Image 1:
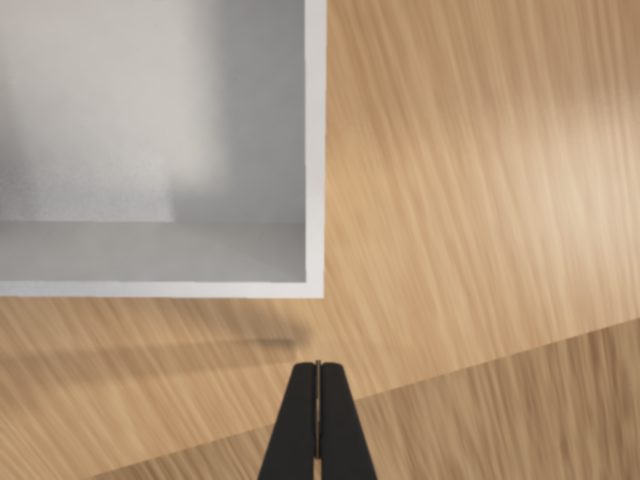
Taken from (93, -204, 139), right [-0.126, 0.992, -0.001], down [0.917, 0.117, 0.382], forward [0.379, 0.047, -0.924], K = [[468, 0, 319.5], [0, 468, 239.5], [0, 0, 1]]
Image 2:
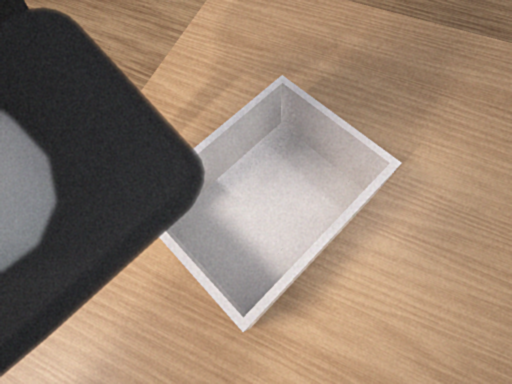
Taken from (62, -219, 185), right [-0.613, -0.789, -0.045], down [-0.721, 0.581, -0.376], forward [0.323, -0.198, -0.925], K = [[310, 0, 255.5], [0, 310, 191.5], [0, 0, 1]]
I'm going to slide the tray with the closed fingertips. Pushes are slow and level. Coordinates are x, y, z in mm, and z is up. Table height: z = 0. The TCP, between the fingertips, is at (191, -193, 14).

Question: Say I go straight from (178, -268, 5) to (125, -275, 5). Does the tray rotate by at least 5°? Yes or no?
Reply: Yes
